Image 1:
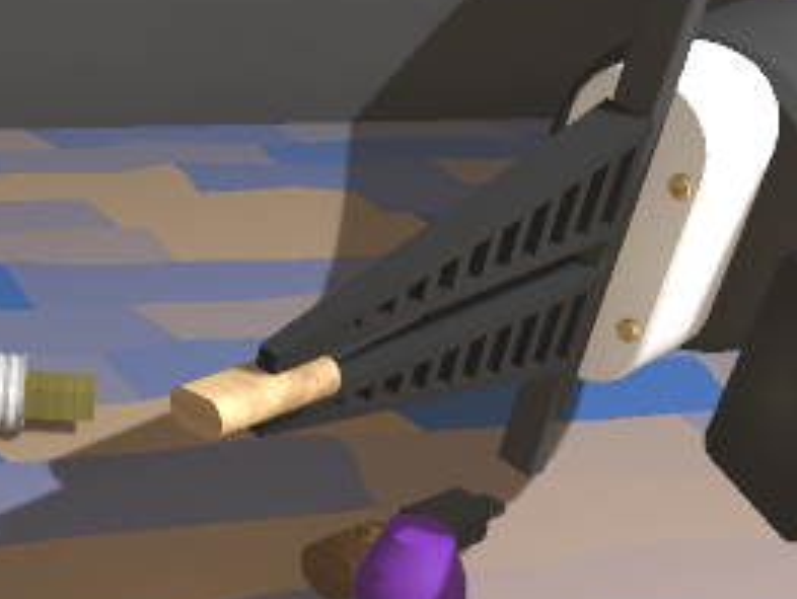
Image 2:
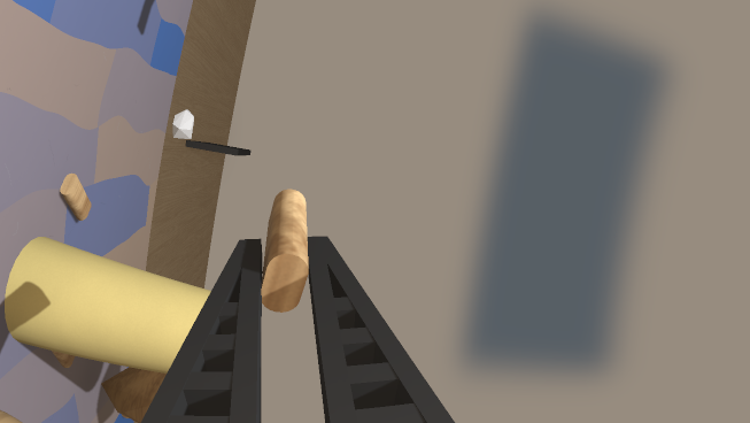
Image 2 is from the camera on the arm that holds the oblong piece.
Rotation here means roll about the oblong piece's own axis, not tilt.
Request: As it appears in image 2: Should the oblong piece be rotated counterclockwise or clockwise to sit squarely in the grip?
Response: Counterclockwise

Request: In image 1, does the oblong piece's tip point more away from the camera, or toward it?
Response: Toward
